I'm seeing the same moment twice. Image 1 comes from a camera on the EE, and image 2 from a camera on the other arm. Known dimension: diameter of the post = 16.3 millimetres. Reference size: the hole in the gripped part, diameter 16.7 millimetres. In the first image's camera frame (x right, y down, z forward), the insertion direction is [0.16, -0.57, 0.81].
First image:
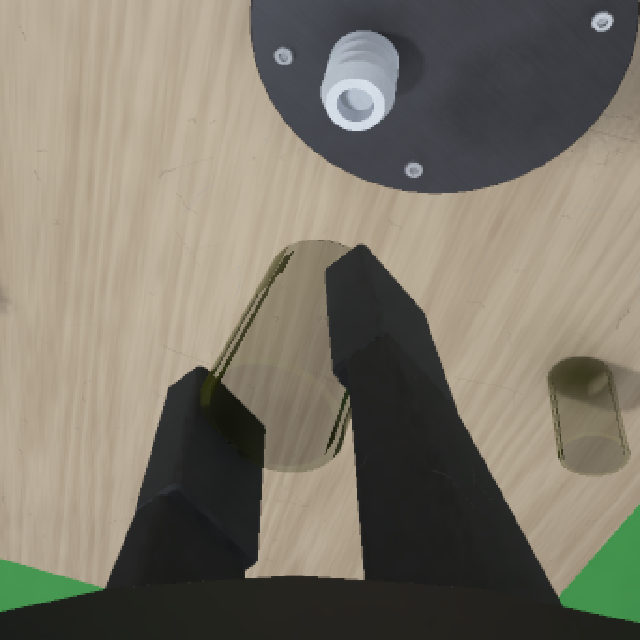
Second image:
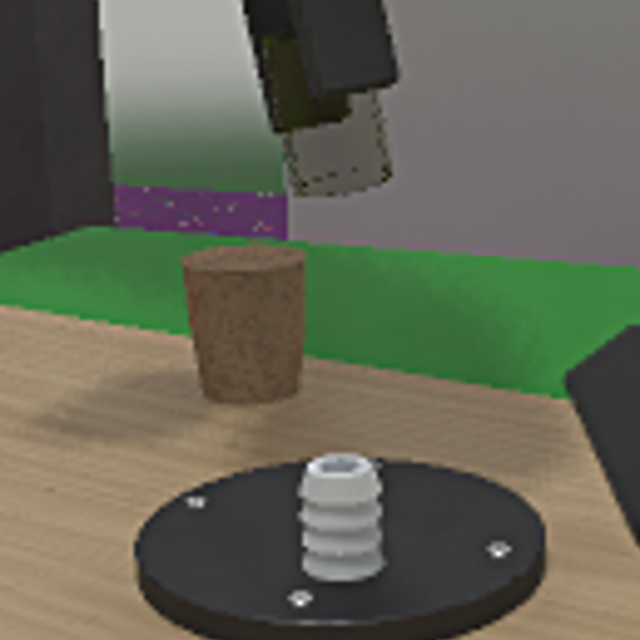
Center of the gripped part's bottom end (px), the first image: x=325, y=290
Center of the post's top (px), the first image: x=355, y=105
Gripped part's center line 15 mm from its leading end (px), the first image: x=299, y=350
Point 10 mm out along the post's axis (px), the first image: x=350, y=128
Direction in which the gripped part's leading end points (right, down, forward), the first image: [0.28, -0.45, 0.85]
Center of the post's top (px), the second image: x=339, y=466
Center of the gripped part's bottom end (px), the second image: x=343, y=182
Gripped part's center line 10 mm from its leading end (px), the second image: x=333, y=130
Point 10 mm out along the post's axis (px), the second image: x=337, y=418
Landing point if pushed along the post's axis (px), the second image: x=353, y=465
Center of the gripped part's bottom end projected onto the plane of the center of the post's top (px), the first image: x=359, y=115
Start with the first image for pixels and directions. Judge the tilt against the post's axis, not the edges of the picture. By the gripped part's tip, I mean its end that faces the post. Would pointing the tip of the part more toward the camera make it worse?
No
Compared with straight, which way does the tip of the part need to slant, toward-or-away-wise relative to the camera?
Toward the camera
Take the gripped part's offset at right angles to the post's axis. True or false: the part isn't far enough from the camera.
False
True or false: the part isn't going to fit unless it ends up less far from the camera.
True
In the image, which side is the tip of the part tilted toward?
Right
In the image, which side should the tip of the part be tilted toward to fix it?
Left
